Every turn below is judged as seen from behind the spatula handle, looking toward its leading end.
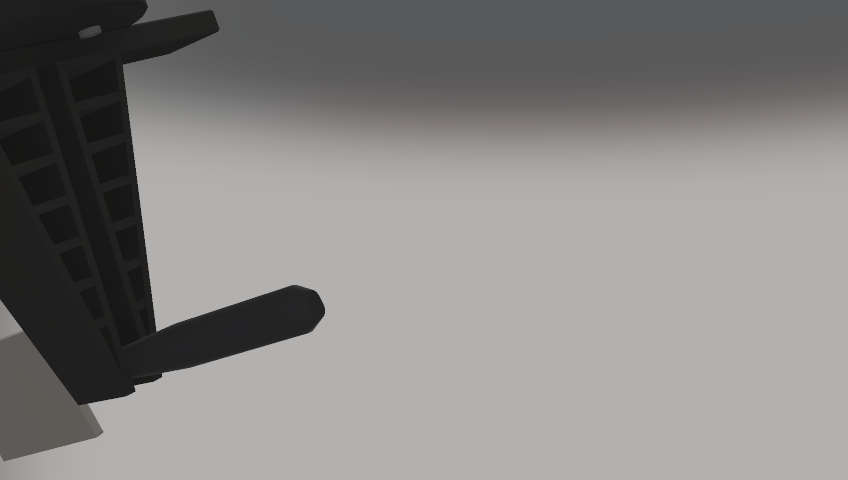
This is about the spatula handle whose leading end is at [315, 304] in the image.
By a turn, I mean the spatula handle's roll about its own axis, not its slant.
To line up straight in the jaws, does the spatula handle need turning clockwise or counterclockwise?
counterclockwise
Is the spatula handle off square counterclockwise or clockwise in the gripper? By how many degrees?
clockwise, 7°
